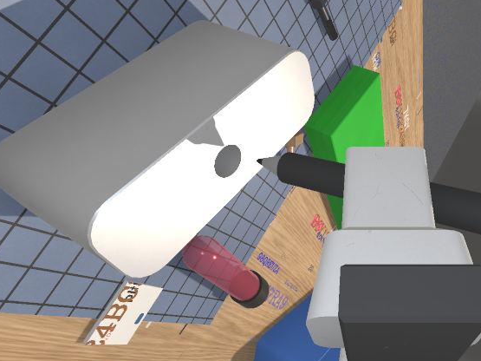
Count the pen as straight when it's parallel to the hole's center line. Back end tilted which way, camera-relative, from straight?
Toward the camera.
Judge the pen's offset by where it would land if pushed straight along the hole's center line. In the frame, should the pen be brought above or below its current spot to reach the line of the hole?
Below
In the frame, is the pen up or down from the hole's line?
It's up from the line in the frame.
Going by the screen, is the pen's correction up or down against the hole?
The correction is down on the screen.
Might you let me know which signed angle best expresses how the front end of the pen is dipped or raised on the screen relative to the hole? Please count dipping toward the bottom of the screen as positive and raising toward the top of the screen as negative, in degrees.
+8°
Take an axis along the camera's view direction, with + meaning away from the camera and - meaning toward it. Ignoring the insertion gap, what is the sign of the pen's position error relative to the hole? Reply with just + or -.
+
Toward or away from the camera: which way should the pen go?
Toward the camera
